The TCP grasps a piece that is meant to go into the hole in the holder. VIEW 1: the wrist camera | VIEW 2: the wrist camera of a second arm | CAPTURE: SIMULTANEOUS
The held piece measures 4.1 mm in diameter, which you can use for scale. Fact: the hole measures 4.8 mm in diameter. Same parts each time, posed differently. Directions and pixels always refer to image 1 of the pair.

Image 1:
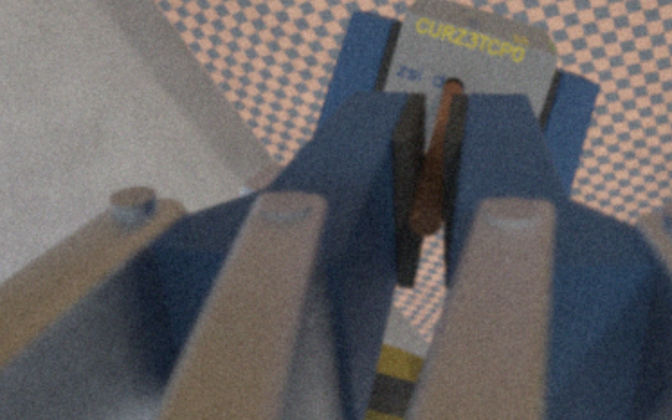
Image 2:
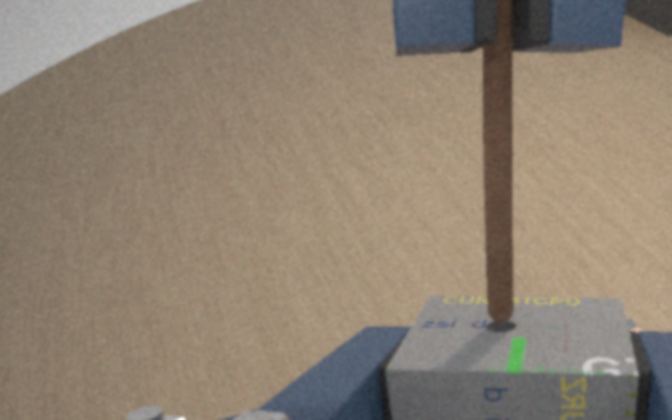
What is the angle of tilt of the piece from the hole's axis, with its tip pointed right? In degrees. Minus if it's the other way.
0
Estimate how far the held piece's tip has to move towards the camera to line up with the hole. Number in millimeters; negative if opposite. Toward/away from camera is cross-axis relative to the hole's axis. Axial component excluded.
0.0
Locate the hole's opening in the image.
(453, 88)
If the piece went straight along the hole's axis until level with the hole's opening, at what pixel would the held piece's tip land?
(453, 88)
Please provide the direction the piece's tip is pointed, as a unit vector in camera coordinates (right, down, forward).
[0.01, -0.34, 0.94]
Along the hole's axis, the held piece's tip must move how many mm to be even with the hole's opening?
0.8 mm

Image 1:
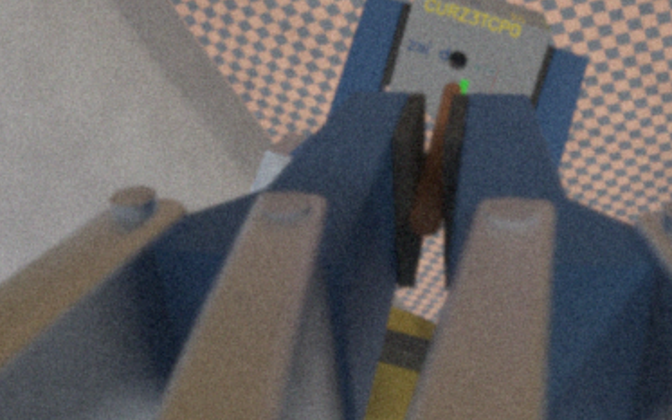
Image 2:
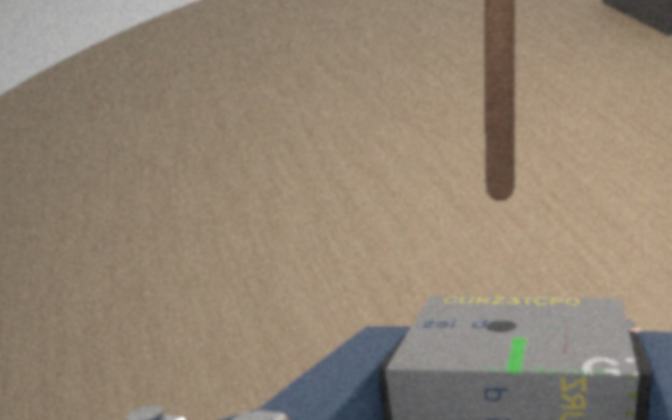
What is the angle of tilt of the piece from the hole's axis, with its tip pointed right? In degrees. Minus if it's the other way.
0
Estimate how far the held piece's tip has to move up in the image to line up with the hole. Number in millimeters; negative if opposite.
1.8
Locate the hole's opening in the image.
(457, 60)
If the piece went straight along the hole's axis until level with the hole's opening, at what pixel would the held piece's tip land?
(457, 67)
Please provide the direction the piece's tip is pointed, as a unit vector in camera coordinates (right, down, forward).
[0.01, -0.34, 0.94]
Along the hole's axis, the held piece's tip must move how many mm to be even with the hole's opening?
19.9 mm

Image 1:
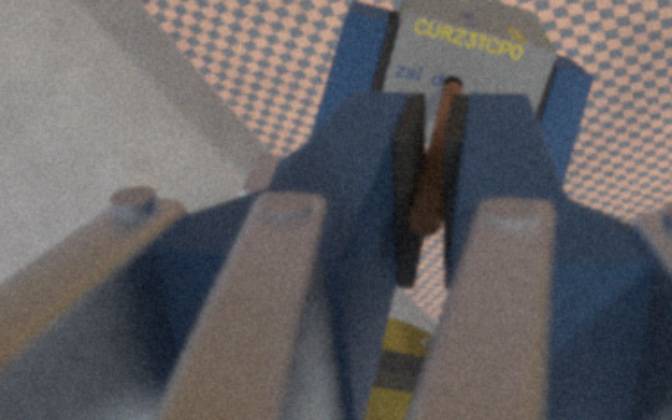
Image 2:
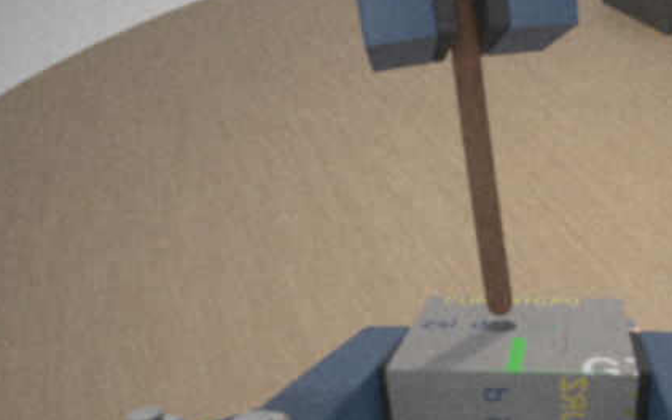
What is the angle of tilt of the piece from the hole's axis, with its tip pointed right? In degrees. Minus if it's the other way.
5
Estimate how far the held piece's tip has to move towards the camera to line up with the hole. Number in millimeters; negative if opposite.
-0.1
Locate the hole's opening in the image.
(452, 86)
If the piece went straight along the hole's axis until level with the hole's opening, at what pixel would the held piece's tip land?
(452, 85)
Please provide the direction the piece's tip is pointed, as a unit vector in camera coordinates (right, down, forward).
[0.01, -0.34, 0.94]
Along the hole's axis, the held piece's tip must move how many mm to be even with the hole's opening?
1.8 mm

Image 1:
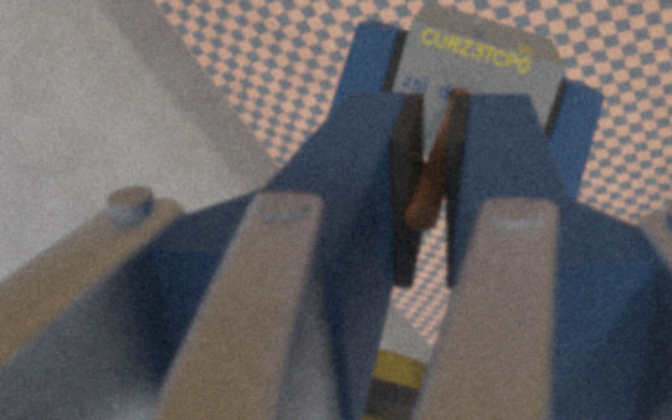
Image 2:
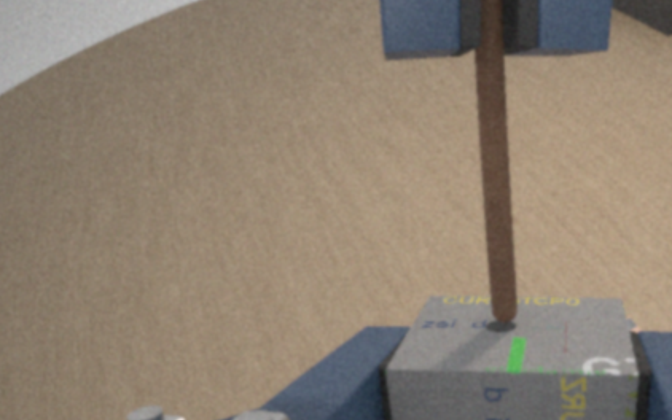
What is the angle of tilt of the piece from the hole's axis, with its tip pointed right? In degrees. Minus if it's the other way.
3
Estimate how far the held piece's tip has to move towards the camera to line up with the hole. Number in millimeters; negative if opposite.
-1.0
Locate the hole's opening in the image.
(458, 98)
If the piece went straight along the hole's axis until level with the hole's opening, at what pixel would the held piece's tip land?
(462, 94)
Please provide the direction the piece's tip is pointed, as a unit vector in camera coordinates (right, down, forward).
[0.05, -0.31, 0.95]
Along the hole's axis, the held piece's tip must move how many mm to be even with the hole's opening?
0.4 mm

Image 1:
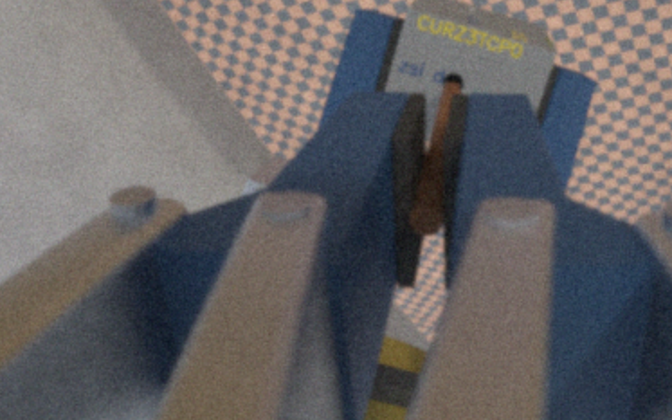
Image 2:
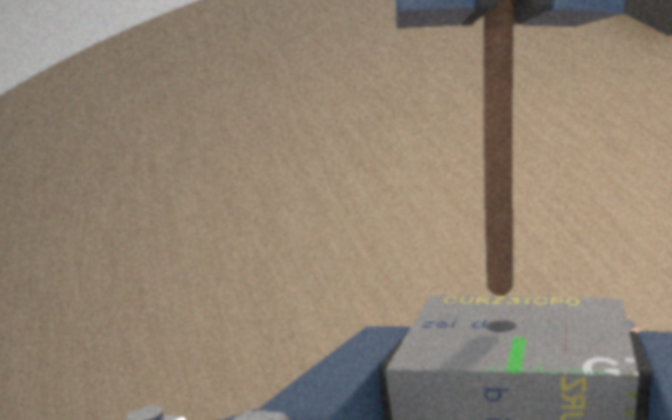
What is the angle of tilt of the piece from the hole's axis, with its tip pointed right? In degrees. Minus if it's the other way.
0
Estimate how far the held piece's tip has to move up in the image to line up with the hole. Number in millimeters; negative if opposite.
0.1
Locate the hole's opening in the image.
(453, 83)
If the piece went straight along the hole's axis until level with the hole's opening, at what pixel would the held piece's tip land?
(453, 83)
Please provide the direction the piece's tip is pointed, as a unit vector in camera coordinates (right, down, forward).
[0.01, -0.34, 0.94]
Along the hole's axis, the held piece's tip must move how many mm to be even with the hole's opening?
5.1 mm
